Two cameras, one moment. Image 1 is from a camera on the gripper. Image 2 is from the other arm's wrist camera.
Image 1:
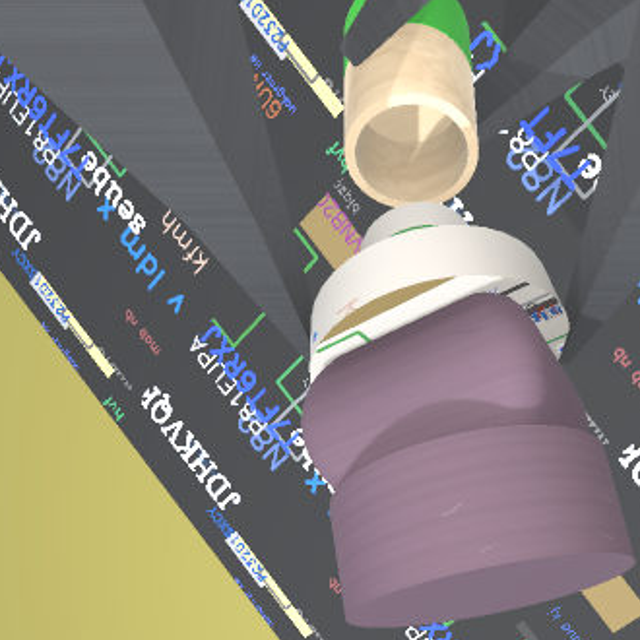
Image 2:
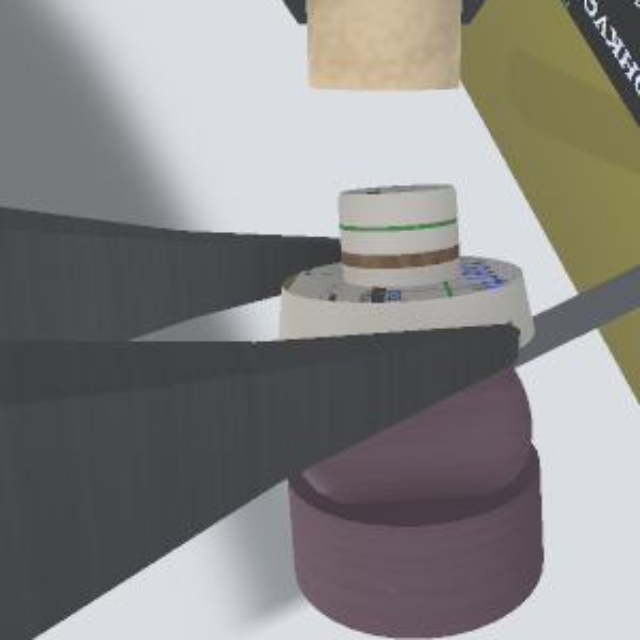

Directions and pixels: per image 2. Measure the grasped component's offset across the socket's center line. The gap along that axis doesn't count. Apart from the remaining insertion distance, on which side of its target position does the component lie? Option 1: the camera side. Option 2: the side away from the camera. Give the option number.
2
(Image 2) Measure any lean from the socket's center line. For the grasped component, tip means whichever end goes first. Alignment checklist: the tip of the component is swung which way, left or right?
left
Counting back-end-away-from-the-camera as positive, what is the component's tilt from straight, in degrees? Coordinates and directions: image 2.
-7 degrees
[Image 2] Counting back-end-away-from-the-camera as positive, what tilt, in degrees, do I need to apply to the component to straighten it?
7 degrees
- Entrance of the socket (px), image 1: x=411, y=157
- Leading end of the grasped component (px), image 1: x=415, y=244
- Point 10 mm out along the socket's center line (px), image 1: x=413, y=190
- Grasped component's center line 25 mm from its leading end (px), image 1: x=434, y=335
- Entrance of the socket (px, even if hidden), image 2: x=384, y=87
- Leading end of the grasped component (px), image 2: x=396, y=189
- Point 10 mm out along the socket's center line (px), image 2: x=384, y=133
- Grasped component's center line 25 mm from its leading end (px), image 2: x=403, y=298
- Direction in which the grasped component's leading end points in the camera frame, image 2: [-0.06, -0.99, -0.10]
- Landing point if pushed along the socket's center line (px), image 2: x=397, y=87
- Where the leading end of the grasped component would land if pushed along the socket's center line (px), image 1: x=412, y=168
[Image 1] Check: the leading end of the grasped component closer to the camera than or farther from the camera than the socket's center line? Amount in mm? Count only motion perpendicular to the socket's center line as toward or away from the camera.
3.2 mm farther
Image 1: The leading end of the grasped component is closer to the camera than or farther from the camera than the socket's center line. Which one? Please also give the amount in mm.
3.2 mm farther
